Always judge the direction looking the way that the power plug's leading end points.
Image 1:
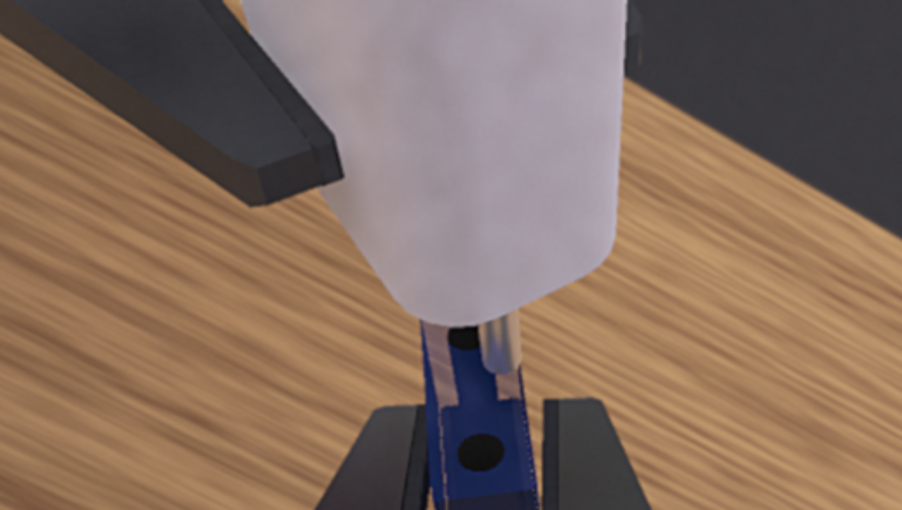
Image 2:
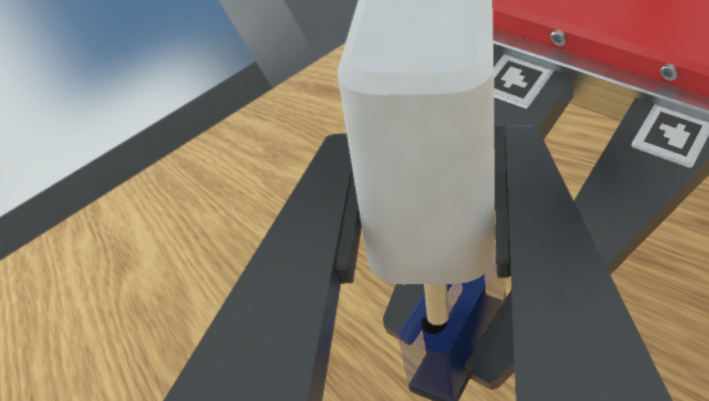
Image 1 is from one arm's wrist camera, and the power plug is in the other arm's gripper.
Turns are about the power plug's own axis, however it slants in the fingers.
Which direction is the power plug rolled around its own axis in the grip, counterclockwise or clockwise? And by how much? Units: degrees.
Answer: 0 deg
